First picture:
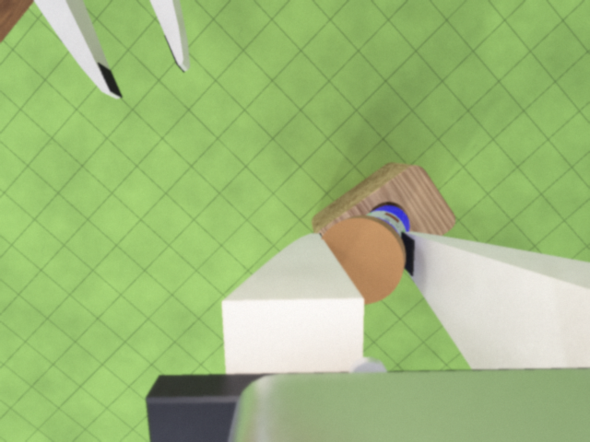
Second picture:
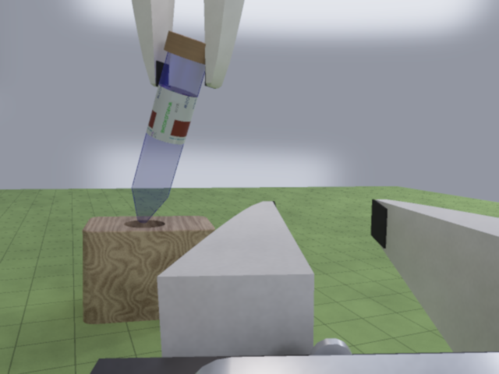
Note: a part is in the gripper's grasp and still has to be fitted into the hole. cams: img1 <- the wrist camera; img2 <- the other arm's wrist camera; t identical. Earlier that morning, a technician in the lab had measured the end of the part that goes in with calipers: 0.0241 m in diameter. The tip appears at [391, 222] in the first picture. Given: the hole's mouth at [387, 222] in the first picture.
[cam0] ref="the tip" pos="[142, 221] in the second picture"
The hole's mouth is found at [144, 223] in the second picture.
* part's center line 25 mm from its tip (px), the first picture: [387, 227]
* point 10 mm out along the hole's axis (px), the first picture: [391, 225]
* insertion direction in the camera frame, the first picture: [0.00, -0.19, 0.98]
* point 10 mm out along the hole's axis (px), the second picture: [145, 208]
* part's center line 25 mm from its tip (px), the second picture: [151, 187]
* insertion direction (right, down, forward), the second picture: [-0.04, 0.99, 0.11]
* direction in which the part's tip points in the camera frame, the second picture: [-0.32, 0.90, 0.29]
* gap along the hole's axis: 1.6 mm
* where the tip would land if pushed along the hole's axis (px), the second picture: [141, 223]
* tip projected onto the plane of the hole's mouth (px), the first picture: [391, 222]
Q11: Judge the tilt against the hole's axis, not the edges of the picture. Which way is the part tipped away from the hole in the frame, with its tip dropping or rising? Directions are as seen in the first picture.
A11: dropping
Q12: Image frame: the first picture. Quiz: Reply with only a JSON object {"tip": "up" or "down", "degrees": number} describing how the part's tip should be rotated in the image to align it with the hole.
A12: {"tip": "up", "degrees": 4}
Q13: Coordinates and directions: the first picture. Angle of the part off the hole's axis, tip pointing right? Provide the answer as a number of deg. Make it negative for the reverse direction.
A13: 20
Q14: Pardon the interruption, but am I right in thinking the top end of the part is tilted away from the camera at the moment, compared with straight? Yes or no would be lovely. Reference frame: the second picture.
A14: No
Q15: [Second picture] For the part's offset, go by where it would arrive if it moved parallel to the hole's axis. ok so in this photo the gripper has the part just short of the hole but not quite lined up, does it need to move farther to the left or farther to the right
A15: farther to the right
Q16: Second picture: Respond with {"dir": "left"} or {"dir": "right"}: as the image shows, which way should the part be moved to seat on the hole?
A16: {"dir": "right"}
